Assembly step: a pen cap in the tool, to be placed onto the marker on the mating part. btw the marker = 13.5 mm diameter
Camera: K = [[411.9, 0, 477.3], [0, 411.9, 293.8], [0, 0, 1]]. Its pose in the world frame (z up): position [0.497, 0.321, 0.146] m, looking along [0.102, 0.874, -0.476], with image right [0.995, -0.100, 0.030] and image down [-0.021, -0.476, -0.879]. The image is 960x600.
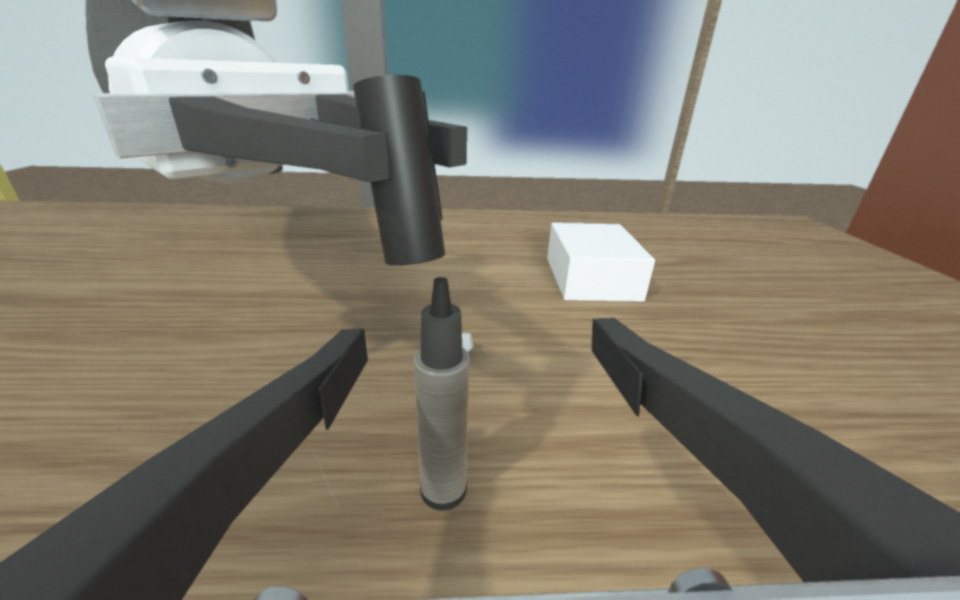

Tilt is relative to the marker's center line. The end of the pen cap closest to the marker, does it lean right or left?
It leans right.

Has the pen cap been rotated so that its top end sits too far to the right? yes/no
no

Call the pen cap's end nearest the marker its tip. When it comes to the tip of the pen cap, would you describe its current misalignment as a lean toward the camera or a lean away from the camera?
Toward

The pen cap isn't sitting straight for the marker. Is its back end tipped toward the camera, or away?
Away

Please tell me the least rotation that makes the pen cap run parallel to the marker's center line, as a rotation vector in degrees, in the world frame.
[14, 7, 0]

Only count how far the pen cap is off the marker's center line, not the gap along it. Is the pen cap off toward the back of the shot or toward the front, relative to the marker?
Toward the back

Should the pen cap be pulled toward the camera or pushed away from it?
pulled

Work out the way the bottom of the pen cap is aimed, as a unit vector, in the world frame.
[0.13, -0.24, -0.96]

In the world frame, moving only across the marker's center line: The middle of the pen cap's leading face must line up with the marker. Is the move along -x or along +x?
+x

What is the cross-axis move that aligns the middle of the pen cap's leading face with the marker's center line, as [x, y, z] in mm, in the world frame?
[7.1, -3.1, 0.0]
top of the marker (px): (440, 279)
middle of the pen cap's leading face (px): (415, 258)
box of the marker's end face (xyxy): [433, 276, 447, 283]
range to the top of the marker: 11.9 cm
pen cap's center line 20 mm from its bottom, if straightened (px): (412, 189)
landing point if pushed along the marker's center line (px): (416, 275)
